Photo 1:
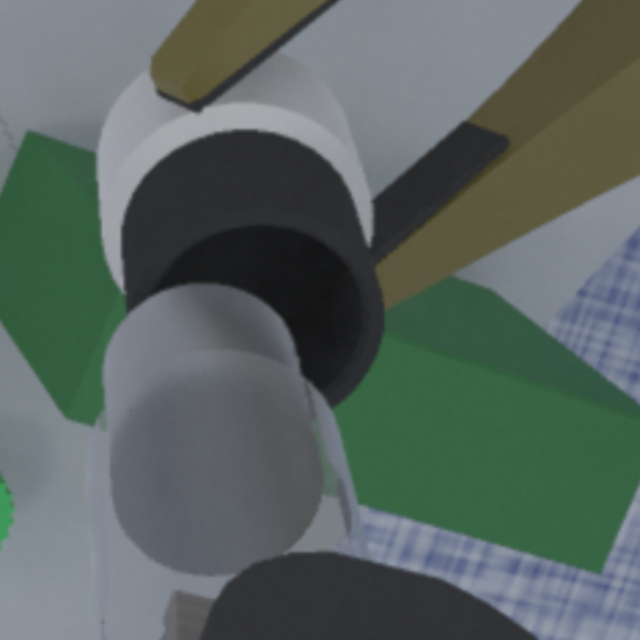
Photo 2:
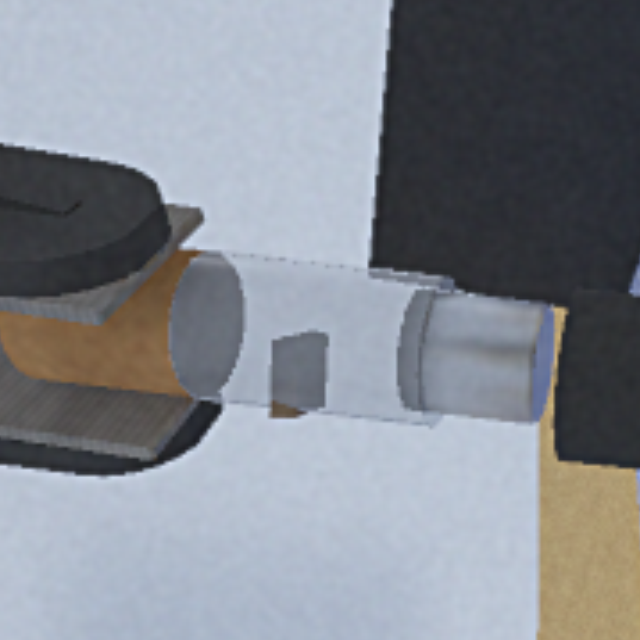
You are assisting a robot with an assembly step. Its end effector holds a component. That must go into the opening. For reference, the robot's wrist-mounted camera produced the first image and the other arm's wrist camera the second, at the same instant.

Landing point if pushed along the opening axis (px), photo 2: (576, 368)
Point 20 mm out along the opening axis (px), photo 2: (404, 357)
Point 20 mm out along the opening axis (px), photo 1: (286, 473)
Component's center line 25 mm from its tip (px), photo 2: (345, 341)
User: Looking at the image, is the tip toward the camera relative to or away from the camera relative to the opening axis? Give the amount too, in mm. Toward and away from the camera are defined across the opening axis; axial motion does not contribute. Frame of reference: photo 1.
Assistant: 0.2 mm away
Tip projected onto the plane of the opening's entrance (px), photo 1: (195, 337)
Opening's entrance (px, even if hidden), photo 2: (569, 375)
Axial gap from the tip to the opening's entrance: 4.1 mm
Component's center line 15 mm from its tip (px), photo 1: (216, 477)
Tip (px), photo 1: (199, 365)
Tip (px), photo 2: (544, 364)
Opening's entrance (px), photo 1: (256, 323)
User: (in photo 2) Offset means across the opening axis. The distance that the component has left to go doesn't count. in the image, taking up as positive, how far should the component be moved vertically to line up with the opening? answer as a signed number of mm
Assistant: -0.9 mm
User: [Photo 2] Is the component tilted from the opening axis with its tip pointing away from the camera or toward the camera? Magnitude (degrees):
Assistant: 1 degree away
